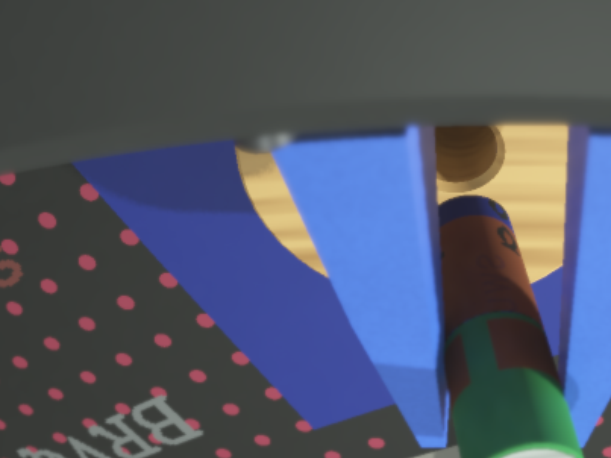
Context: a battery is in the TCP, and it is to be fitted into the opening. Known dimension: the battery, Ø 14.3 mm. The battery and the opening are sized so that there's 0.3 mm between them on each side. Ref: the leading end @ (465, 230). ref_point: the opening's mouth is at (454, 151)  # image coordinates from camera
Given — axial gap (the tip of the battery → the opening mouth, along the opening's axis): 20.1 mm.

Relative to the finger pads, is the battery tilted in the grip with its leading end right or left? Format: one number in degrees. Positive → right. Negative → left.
-10
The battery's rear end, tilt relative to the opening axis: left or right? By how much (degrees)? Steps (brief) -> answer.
Leading end at (465, 230)
30 mm back along its center line: (498, 363)
If it were straight, that would be at (457, 365)
The difference has a component of 40.7 px right
At about 7.62 px/mm, that's 40.7 / 7.62 = 5.3 mm
Its rear end leans asin(5.3 / 30) = 10° that way, so its leading end points left
=> Right, 10°
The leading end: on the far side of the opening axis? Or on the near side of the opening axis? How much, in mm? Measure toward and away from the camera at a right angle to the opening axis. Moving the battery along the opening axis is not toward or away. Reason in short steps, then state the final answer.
Leading end at (465, 230), opening at (454, 151)
Gap along the axis ≈ 20.1 mm
Pushed straight in, it lands at (470, 165)
Its miss has a component of 12.6 px to the far side
Scale that way ≈ 4.79 px/mm
Offset = 12.6 / 4.79 = 2.6 mm
=> Far side, 2.6 mm
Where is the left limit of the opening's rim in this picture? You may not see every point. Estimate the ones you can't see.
(411, 148)
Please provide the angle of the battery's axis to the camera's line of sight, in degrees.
37°
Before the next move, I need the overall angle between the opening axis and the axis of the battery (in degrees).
10°
